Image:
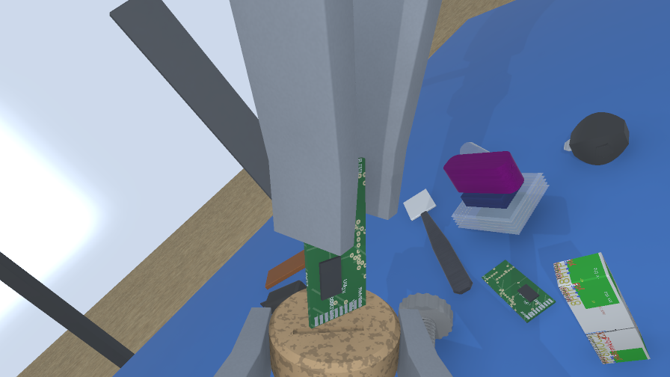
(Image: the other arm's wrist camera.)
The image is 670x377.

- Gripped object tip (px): (338, 315)
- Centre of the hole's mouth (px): (328, 329)
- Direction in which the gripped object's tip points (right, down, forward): [0.03, 0.94, 0.33]
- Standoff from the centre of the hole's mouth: 3.3 mm
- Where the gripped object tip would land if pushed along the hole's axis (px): (338, 323)
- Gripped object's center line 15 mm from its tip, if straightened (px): (339, 278)
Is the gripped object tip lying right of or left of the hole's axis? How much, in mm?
3.4 mm right
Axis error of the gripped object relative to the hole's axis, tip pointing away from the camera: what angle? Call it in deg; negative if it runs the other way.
-1
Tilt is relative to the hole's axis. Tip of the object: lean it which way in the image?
Left
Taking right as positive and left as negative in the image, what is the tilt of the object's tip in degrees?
2°
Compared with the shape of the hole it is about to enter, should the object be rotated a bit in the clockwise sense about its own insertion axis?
Yes
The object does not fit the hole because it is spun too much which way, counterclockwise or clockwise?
counterclockwise
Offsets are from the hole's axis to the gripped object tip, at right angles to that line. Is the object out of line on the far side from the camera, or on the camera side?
On the far side from the camera, 3.3 mm.
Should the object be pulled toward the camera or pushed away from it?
pulled
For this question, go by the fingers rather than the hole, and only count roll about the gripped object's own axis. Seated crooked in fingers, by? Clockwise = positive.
+23°
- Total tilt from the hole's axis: 3°
